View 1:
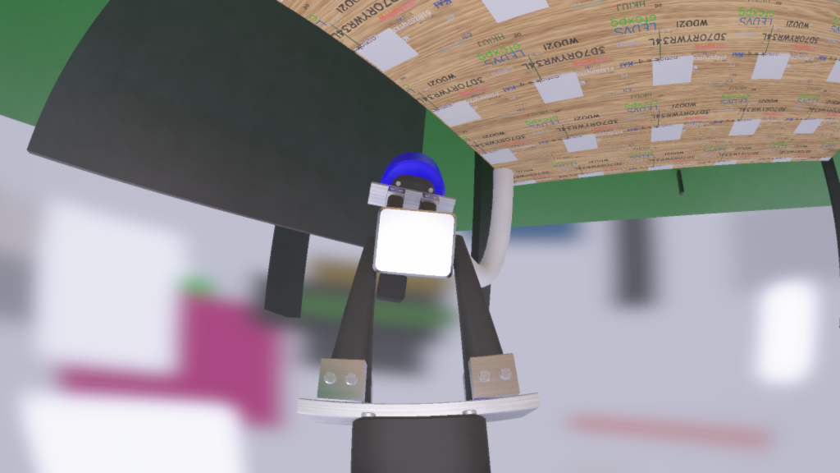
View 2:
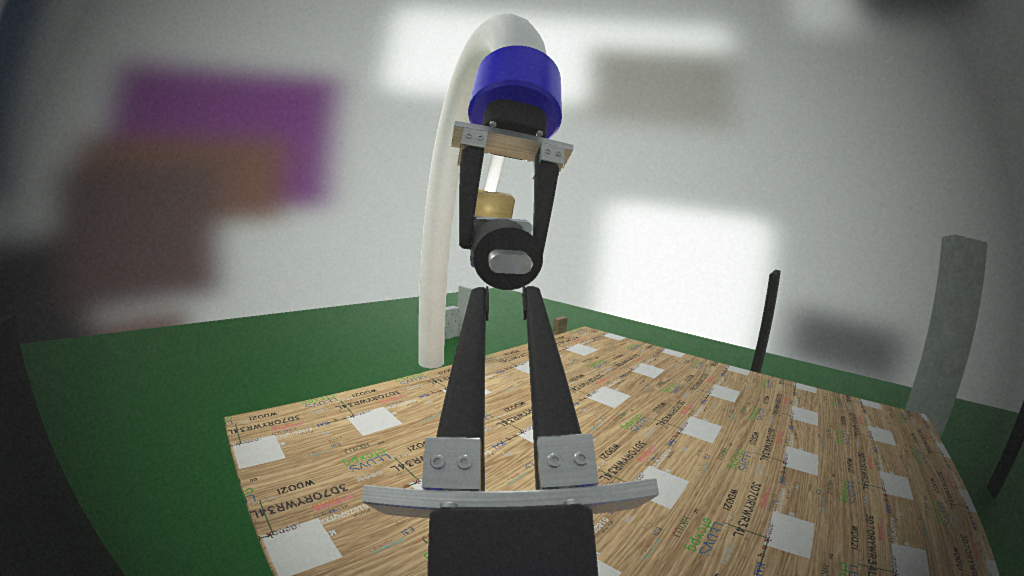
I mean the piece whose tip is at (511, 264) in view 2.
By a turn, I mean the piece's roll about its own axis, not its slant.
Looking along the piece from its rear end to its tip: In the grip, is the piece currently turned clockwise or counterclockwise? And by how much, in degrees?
clockwise, 6 deg

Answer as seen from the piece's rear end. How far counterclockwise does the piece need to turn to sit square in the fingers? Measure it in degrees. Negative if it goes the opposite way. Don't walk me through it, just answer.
+6
